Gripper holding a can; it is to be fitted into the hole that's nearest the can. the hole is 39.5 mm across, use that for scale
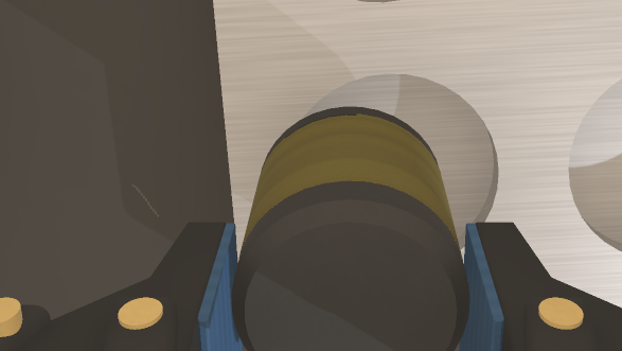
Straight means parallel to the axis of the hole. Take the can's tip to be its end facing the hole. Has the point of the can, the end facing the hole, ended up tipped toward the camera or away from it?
Toward the camera
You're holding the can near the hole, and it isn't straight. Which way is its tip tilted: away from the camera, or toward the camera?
toward
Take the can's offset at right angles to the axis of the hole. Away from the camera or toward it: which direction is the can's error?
Toward the camera.
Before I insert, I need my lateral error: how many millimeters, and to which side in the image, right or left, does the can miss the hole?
7.3 mm, left
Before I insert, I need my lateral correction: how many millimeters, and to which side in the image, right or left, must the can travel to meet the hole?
7.3 mm, right
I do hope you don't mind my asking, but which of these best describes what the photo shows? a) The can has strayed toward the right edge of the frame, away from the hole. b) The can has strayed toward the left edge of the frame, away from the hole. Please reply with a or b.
b
